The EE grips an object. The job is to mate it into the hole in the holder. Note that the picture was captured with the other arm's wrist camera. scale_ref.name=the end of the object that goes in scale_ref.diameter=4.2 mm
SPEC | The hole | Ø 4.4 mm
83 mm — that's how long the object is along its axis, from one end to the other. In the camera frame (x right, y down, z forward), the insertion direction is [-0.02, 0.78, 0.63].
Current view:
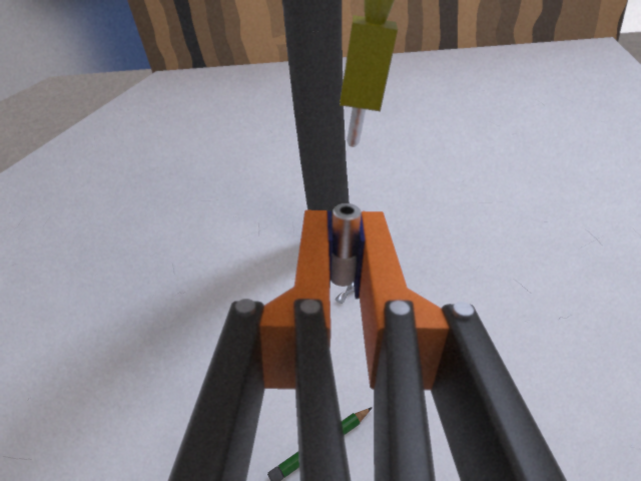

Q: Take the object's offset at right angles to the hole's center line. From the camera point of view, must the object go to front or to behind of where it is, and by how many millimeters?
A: To front, 24 mm
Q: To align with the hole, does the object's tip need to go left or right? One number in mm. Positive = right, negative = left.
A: 0
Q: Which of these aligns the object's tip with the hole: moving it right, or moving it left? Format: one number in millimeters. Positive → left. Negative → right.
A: 0
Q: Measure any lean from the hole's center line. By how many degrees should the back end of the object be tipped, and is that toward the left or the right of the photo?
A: 6°, toward the left.
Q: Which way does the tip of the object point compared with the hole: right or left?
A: Left
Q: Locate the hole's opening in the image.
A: (347, 210)
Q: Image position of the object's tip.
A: (352, 145)
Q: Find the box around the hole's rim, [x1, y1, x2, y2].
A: [339, 206, 354, 214]
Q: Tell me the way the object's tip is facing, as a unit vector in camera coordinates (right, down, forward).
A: [-0.13, 0.79, 0.61]
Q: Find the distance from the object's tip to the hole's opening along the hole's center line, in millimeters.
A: 8
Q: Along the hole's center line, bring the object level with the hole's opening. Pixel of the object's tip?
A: (350, 168)
